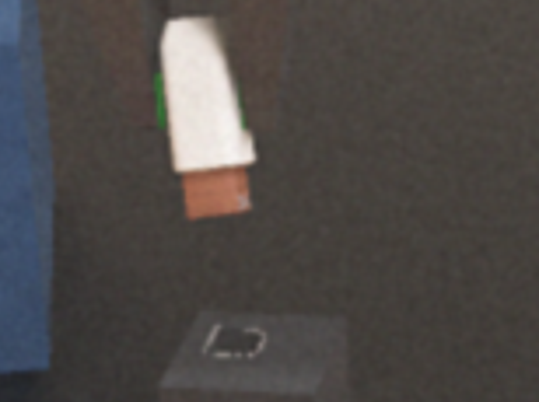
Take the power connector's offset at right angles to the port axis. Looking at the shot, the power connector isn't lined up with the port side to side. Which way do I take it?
Right

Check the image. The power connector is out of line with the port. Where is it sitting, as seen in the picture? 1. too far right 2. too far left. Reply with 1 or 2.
2

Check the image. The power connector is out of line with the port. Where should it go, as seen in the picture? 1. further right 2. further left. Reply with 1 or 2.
1

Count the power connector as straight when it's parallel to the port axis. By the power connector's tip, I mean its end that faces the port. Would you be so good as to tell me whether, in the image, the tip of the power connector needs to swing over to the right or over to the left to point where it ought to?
It needs to swing 3° over to the left.

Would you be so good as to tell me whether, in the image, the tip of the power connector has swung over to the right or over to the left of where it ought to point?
It has swung 3° over to the right.

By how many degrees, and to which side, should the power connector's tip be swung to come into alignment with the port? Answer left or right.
3 degrees, left

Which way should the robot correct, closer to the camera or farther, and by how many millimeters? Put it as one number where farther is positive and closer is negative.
-13 mm

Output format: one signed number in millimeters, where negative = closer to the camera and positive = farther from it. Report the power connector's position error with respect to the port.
13

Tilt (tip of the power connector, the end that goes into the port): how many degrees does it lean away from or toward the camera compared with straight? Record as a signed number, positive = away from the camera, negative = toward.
-22°
